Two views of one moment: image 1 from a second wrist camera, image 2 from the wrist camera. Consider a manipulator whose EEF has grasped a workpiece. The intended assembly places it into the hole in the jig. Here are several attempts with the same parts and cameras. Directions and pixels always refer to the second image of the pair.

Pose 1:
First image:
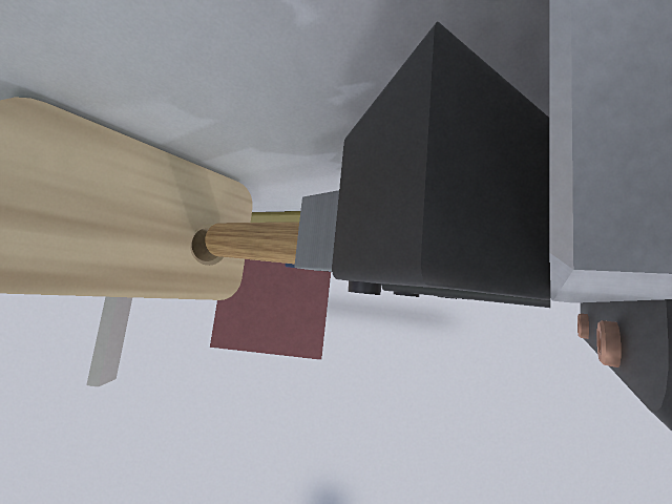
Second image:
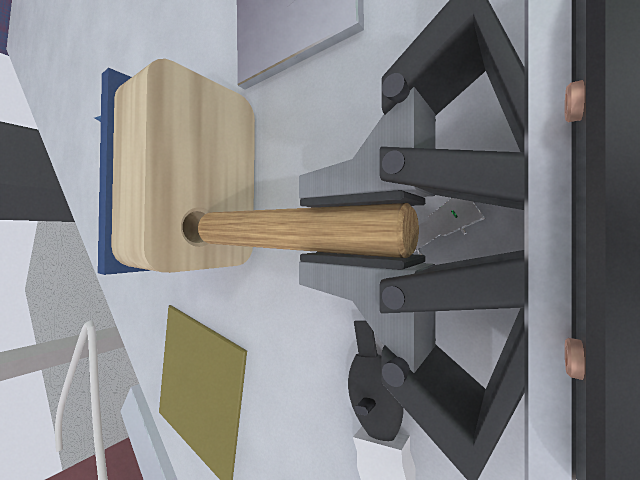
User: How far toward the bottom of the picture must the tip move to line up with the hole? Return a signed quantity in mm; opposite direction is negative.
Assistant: -0.4

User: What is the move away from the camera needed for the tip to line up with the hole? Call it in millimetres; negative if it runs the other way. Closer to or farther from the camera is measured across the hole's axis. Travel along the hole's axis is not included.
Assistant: -2.0
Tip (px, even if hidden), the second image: (211, 228)
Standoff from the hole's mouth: 5.0 mm

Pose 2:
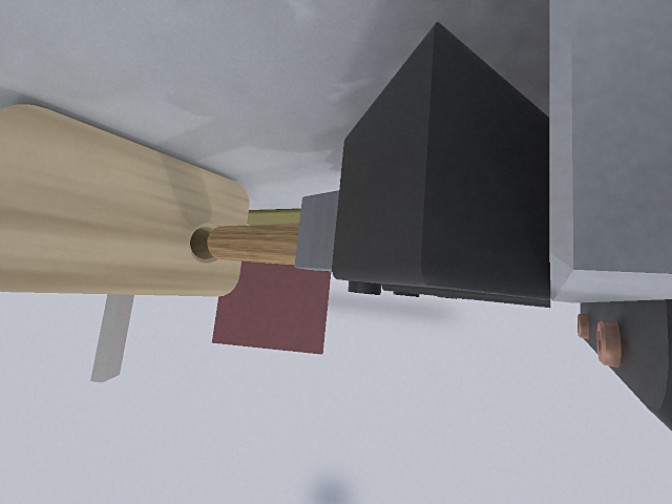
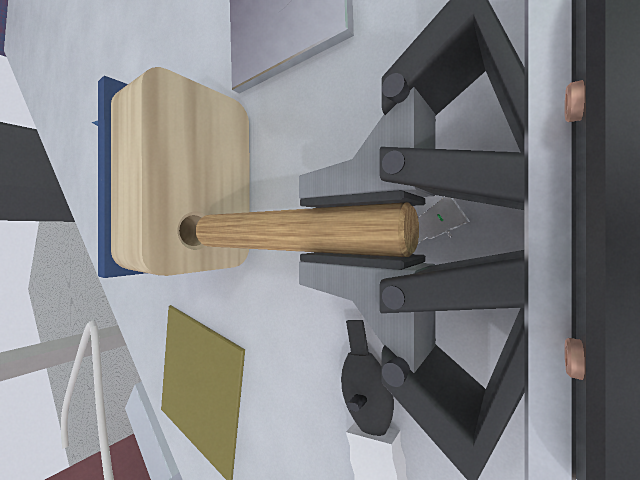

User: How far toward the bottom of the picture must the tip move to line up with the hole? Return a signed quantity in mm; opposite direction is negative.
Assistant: 0.0

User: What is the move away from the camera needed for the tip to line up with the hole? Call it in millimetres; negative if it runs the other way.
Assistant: -0.2
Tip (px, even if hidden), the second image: (209, 230)
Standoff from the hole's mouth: 8.9 mm
